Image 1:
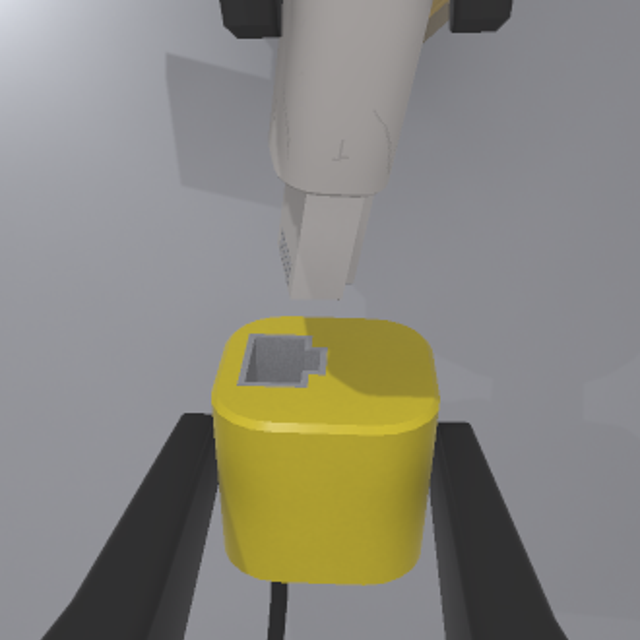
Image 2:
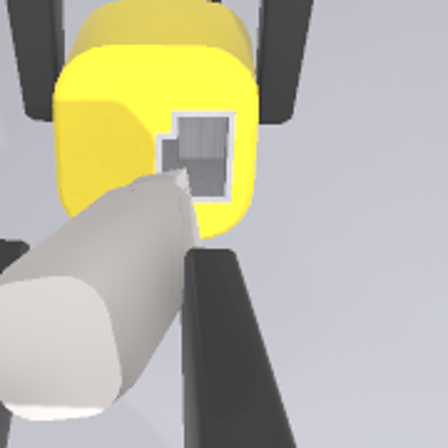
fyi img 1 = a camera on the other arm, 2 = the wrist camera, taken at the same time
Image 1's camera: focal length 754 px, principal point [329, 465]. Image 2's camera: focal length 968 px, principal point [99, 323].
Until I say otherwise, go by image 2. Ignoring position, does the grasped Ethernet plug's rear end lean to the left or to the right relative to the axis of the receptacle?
left
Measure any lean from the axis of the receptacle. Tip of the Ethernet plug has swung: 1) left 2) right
2
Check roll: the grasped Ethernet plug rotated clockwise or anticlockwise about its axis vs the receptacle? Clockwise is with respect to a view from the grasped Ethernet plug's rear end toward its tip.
anticlockwise
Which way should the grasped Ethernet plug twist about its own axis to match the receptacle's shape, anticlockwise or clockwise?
clockwise
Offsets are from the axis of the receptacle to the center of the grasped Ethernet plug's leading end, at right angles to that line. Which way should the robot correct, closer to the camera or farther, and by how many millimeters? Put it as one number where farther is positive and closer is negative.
-3.9 mm
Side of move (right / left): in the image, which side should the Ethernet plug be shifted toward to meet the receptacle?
Right
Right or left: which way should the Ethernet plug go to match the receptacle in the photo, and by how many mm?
Right, 3.9 mm
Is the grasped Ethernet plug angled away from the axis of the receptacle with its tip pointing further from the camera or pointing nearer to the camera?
further
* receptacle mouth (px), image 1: [276, 359]
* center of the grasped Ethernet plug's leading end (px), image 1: [308, 271]
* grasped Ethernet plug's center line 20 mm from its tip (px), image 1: [334, 121]
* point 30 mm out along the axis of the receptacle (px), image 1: [270, 119]
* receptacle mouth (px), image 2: [201, 157]
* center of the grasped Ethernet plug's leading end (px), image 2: [170, 213]
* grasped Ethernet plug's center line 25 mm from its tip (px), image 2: [130, 259]
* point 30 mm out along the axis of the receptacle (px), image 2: [199, 254]
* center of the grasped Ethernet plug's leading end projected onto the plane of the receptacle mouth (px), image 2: [173, 181]
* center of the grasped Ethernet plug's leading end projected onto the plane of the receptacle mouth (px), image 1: [308, 346]
